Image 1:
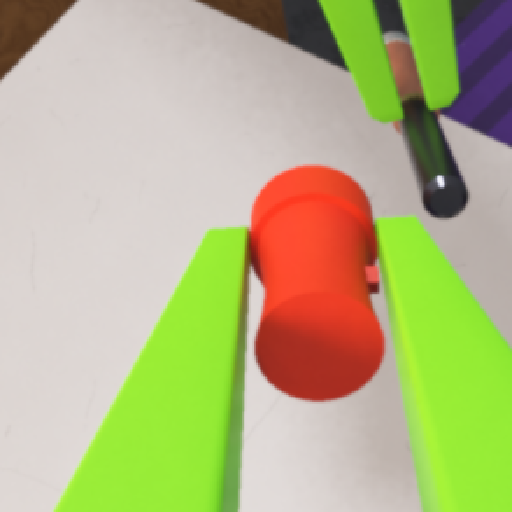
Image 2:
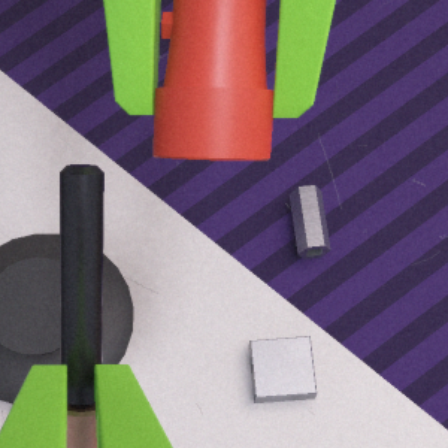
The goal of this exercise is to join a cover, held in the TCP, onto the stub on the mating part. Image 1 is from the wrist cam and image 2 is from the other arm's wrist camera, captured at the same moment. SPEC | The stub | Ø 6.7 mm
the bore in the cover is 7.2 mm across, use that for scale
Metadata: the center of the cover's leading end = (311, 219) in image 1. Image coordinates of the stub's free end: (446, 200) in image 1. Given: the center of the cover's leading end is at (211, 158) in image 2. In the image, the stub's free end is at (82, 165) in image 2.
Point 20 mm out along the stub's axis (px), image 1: (468, 261)
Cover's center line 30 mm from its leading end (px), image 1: (318, 333)
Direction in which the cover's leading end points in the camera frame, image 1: [-0.04, -0.47, 0.88]
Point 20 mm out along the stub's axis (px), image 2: (82, 21)
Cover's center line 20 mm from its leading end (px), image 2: (219, 11)
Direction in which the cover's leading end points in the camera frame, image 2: [-0.02, 0.96, 0.29]
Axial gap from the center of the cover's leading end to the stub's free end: 0.15 cm
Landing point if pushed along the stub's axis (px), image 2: (210, 168)
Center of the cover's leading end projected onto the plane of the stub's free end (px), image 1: (311, 215)
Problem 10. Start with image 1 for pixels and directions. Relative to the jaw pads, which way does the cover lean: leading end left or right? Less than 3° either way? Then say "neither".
neither
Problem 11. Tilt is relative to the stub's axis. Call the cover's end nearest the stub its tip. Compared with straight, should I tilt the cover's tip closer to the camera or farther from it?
Farther from the camera.
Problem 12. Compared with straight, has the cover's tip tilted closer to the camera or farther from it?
Closer to the camera.
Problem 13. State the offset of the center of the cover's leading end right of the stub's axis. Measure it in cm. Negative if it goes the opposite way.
-1.91
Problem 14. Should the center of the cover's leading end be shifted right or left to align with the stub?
Right
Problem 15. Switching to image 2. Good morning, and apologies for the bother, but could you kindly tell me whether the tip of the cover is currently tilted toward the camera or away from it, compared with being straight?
Toward
